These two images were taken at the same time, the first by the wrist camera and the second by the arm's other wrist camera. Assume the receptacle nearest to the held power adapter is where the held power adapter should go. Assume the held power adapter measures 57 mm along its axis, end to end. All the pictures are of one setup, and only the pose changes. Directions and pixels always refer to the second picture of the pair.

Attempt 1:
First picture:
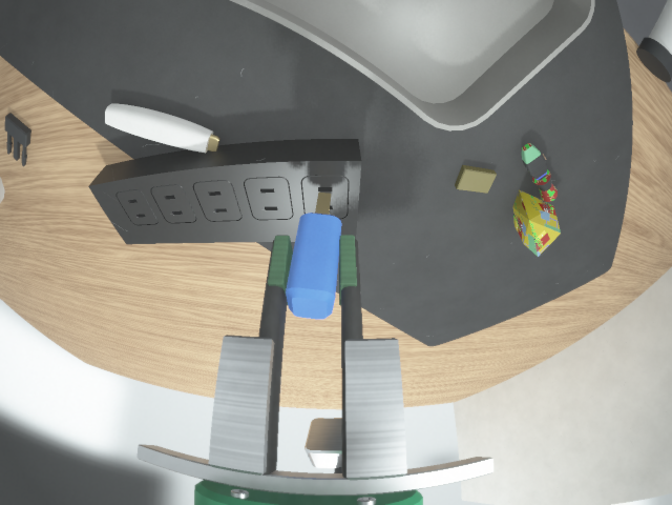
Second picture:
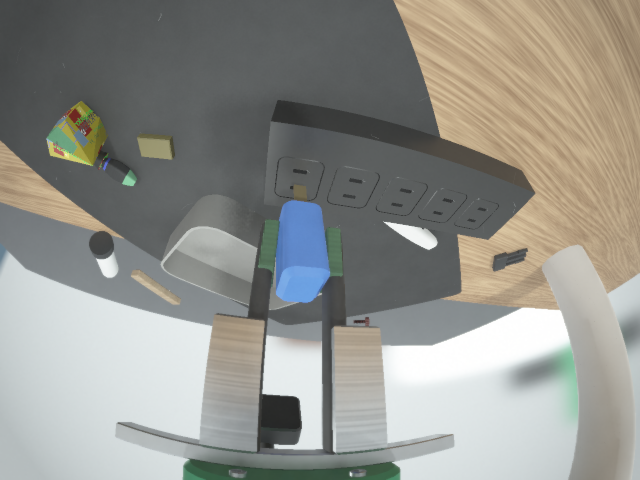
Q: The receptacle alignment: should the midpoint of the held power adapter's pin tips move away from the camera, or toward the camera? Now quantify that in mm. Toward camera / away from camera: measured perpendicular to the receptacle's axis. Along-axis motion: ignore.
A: toward, 3.9 mm

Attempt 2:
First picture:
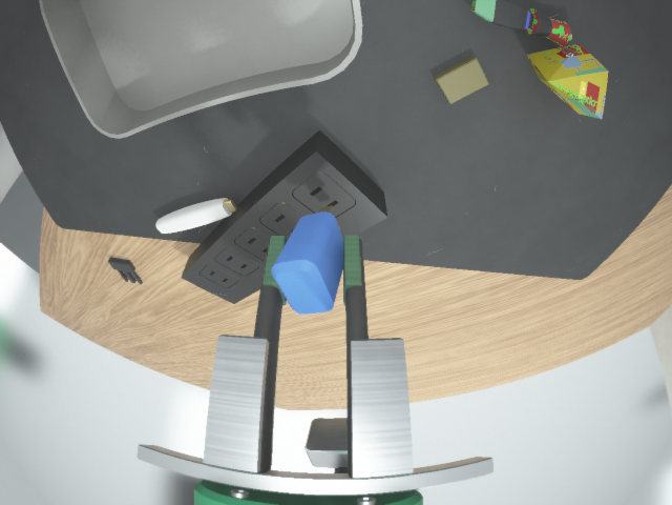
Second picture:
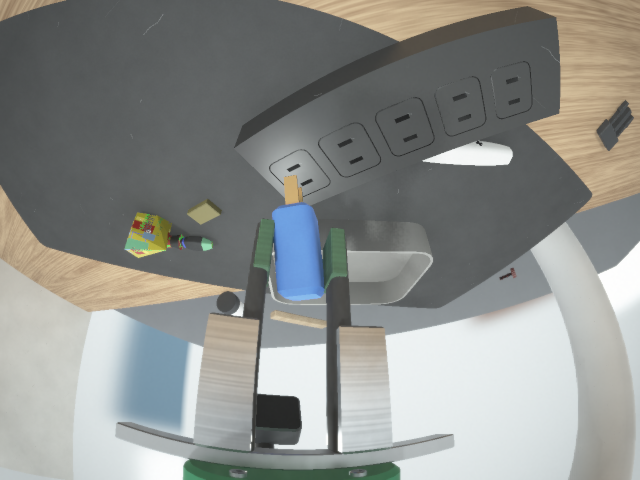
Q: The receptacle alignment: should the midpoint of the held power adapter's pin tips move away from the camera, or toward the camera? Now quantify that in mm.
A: away, 4.6 mm
